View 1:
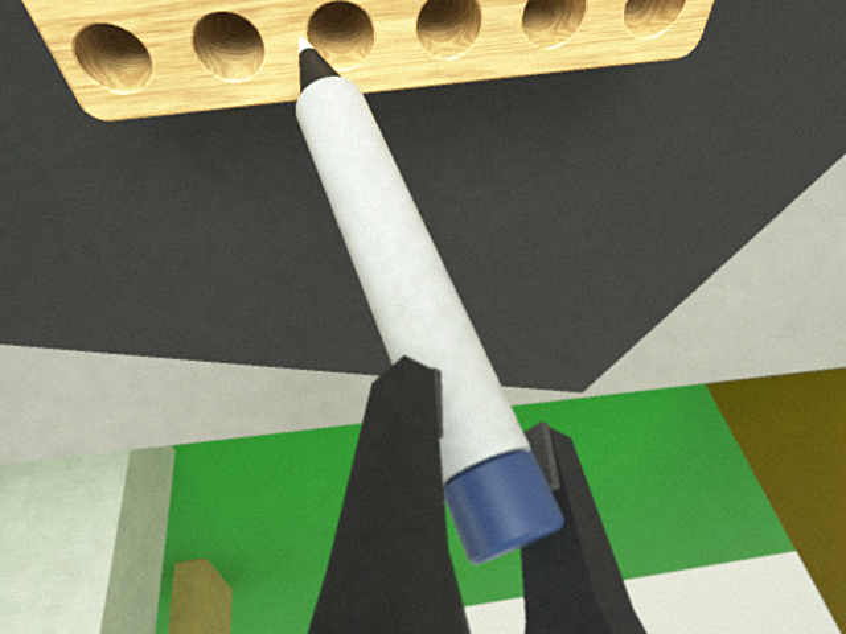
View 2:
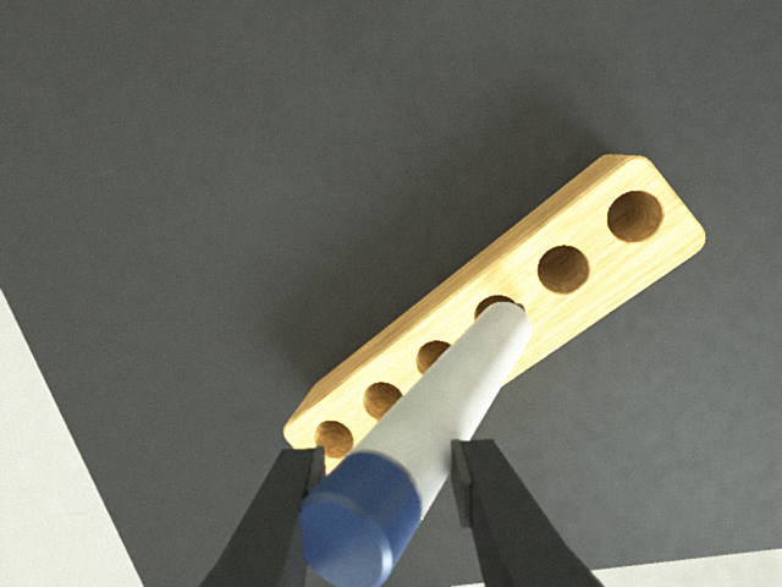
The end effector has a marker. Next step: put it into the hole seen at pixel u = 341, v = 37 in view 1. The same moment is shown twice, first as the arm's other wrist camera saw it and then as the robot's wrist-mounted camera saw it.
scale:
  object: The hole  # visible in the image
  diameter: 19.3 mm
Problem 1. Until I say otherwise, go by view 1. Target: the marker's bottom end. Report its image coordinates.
(301, 40)
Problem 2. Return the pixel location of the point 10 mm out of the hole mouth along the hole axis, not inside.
(343, 54)
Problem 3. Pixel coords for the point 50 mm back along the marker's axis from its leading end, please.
(355, 165)
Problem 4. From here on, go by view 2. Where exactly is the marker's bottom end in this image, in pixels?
(521, 304)
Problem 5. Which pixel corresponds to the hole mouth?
(497, 317)
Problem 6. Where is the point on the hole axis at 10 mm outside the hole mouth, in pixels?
(497, 325)
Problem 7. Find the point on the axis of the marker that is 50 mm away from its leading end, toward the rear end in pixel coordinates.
(488, 347)
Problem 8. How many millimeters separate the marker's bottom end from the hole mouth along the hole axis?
1.9 mm
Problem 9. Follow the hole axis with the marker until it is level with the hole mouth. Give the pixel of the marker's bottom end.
(521, 303)
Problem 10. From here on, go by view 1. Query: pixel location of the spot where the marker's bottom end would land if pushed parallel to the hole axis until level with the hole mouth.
(301, 37)
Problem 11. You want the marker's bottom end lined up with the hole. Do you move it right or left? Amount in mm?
right, 11.2 mm
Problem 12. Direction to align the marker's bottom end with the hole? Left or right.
right
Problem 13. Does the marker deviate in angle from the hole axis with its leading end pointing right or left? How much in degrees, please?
left, 12°
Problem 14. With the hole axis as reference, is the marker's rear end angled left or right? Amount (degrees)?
right, 12°
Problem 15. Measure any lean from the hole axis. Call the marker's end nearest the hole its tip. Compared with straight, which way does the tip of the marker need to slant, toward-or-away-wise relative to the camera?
Away from the camera
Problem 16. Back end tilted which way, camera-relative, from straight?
Away from the camera.
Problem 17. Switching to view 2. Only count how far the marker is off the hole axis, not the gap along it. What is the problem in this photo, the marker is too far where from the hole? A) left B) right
B
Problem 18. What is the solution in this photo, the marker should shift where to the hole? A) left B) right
A
